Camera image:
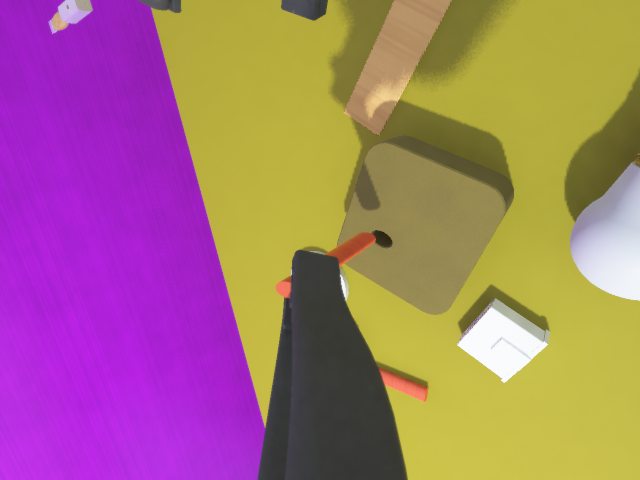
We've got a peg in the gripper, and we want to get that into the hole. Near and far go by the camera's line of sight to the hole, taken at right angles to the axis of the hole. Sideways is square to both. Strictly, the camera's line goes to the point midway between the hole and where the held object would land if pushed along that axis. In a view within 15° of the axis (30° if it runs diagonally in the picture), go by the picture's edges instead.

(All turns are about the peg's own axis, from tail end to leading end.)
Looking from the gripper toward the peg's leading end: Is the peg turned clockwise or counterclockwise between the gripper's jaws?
counterclockwise

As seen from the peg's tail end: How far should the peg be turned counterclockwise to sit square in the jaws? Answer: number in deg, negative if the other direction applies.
-29.9
